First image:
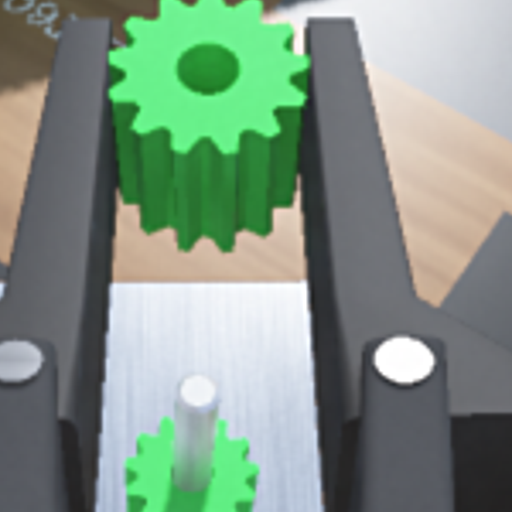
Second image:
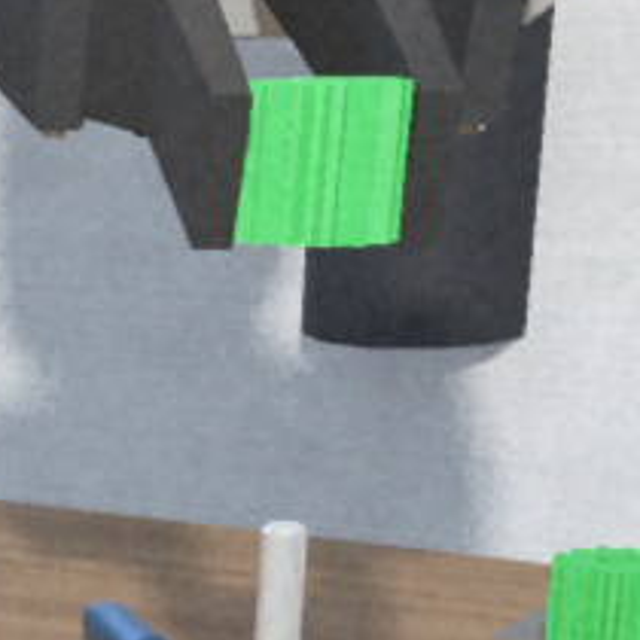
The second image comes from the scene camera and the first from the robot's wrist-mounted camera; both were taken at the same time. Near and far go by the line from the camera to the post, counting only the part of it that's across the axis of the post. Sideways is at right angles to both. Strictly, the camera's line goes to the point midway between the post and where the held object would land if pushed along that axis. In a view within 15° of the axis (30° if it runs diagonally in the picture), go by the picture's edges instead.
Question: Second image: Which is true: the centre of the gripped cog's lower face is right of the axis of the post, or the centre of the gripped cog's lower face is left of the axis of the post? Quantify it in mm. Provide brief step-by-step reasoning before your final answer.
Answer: Bottom at [313, 239], post at [284, 524]
Gap along the axis ≈ 43.0 mm
Pushed straight on, it lands at [294, 537]
Its miss has a component of 11.3 px right
Scale that way ≈ 7.23 px/mm
Offset = 11.3 / 7.23 = 1.6 mm
=> 1.6 mm right

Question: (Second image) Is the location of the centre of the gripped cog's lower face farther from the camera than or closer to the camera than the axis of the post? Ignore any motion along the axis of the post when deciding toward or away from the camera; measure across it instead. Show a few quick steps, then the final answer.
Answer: The second image: bottom at [313, 239], post at [284, 524]
The first image: bottom at [208, 174], post at [197, 390]
Let g be the gap along the axis, d the offset away from the second image's camera, and s the offset to the right in the second image
s ≈ 1.6 mm
In the second image it looks 40.0 mm out along the axis: 0.97 g + 0.23 d = 40.0
In the first image it looks 26.1 mm out along the axis: 0.43 g - 0.9 d + 0.1 s = 26.1
Solving: g = 43.2 mm, d = -8.2 mm
=> Closer

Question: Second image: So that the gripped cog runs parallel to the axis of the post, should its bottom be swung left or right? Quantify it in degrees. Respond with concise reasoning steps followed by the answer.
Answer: Bottom at [313, 239]
20 mm back along its center line: [326, 93]
If it were straight, that would be at [321, 94]
The difference has a component of 4.7 px right
At about 7.71 px/mm, that's 4.7 / 7.71 = 0.6 mm
Its top leans asin(0.6 / 20) = 2° that way, so its bottom points left
=> 2° right

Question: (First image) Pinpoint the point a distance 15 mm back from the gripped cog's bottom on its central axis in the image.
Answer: [208, 104]

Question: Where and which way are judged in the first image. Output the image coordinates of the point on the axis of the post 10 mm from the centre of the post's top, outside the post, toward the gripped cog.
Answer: [200, 359]

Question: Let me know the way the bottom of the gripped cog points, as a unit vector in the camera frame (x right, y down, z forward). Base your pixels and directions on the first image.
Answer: [0.01, 0.56, 0.83]

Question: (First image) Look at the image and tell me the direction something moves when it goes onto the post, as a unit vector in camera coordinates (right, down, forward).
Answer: [-0.03, 0.60, 0.80]

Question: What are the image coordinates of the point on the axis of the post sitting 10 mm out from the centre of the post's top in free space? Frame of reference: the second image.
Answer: [288, 458]

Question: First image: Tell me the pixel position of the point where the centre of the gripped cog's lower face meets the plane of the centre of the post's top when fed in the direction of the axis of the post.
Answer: [197, 340]

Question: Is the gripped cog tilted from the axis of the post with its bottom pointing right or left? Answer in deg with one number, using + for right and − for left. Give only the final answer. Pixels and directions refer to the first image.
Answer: 2

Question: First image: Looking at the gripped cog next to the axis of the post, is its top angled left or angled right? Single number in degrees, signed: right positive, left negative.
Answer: -2
